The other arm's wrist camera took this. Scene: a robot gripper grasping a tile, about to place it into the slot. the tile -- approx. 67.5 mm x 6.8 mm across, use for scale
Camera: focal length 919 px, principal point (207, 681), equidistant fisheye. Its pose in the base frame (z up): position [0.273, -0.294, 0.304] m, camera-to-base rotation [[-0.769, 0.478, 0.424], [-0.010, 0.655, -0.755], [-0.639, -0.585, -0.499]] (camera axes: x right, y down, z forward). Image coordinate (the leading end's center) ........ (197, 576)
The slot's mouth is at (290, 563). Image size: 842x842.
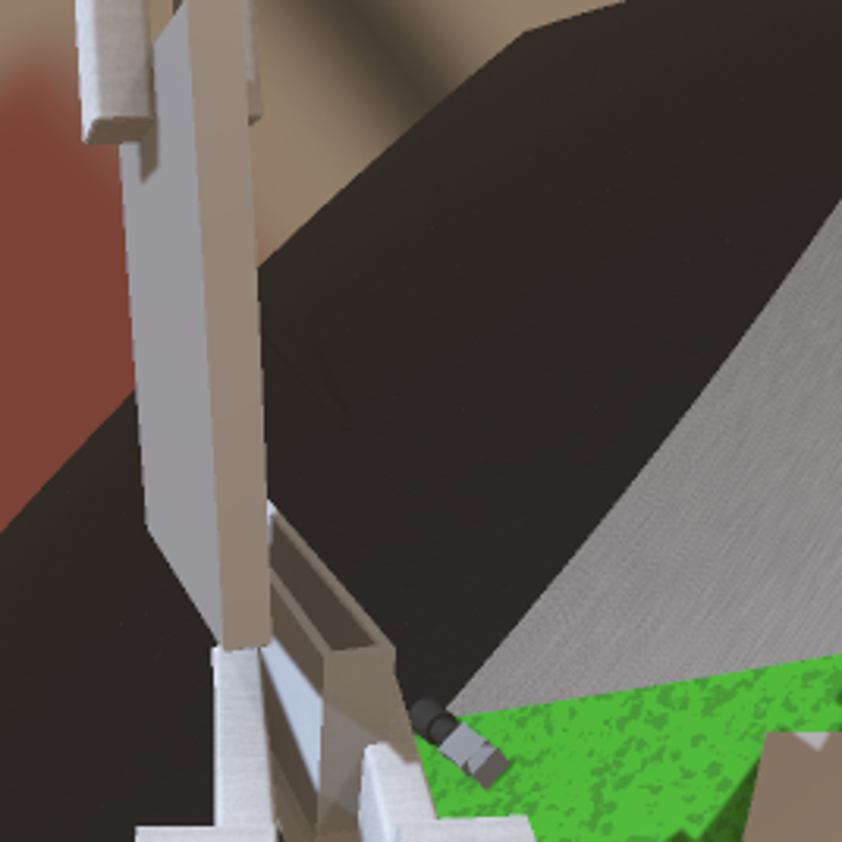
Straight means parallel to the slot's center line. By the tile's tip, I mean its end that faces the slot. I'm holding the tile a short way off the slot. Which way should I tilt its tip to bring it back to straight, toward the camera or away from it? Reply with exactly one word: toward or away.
away

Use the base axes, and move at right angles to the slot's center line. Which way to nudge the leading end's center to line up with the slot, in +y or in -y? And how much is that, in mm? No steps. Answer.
15.9 mm -y
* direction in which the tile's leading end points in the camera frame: [0.06, 0.90, 0.42]
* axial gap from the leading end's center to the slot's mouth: 5.0 mm

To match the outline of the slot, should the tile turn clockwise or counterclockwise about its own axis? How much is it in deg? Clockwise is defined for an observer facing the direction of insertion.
0°

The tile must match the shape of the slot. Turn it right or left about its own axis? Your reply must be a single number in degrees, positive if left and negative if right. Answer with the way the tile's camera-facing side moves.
0
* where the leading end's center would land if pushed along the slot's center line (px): (198, 602)
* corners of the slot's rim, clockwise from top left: (228, 506), (260, 503), (377, 643), (333, 649)

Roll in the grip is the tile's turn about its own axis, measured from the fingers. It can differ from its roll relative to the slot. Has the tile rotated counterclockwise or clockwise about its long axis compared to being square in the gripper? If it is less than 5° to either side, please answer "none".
none

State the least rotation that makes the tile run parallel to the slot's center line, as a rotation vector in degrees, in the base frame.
[-4, -2, -4]

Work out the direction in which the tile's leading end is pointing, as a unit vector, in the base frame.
[0.57, 0.27, -0.78]
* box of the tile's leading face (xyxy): [147, 525, 271, 652]
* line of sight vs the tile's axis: 72°

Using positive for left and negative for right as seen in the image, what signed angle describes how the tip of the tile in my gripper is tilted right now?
-2°

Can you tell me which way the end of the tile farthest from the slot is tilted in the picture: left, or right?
Left

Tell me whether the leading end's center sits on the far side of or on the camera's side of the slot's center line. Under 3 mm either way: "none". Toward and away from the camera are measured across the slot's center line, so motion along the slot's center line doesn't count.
camera's side
